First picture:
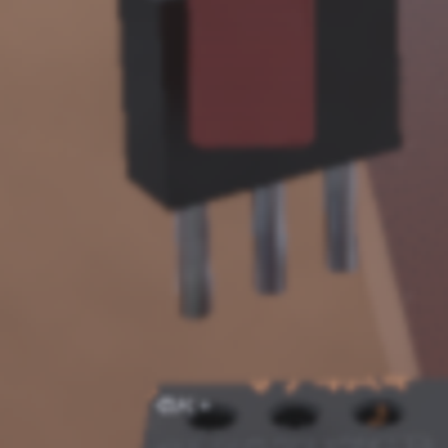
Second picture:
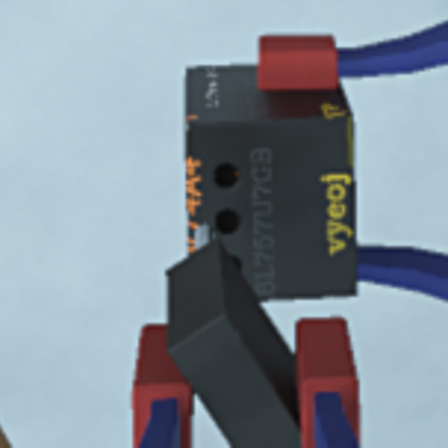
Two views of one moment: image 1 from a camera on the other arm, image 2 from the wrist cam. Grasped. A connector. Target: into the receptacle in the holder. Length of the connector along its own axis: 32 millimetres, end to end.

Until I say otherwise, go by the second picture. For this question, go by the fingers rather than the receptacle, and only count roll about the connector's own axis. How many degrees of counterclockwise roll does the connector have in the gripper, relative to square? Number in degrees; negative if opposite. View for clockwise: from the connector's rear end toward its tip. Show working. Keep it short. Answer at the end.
Across its tip, its midline runs from [223, 279] to [238, 269]
Square in the fingers, that would run from [222, 275] to [240, 274]
So it's rolled about 30° counterclockwise
Answer: +30
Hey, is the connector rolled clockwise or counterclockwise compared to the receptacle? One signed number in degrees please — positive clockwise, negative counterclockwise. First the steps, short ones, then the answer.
Across its tip, its midline runs from [223, 279] to [238, 269]
Matched to the receptacle, that would run from [222, 275] to [240, 274]
So it's rolled about 30° counterclockwise
Answer: -30
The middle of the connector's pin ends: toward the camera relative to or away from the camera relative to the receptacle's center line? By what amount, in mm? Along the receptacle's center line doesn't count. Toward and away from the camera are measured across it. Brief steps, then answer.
The second picture: tip at [231, 274], receptacle at [227, 223]
The first picture: tip at [270, 288], receptacle at [294, 414]
Let g be the gap along the axis, d the offset away from the second picture's camera, and s the offset to the right in the second picture
s ≈ 0.0 mm
In the second picture it looks 7.5 mm out along the axis: 0.45 g + 0.89 d = 7.5
In the first picture it looks 11.0 mm out along the axis: 0.88 g - 0.01 d - 0.48 s = 11.0
Solving: g = 12.5 mm, d = 2.1 mm
Answer: 2.1 mm away
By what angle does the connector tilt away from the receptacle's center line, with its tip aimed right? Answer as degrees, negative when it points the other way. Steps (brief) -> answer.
Tip at [231, 274]
30 mm back along its center line: [245, 400]
If it were straight, that would be at [238, 397]
The difference has a component of 6.9 px right
At about 7.6 px/mm, that's 6.9 / 7.6 = 0.9 mm
Its rear end leans asin(0.9 / 30) = 2° that way, so its tip points left
Answer: -2
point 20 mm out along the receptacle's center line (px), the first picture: [290, 212]
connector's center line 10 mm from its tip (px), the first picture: [267, 188]
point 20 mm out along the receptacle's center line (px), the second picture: [231, 288]
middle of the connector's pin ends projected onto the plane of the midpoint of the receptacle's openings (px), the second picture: [228, 235]
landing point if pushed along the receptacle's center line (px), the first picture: [273, 415]
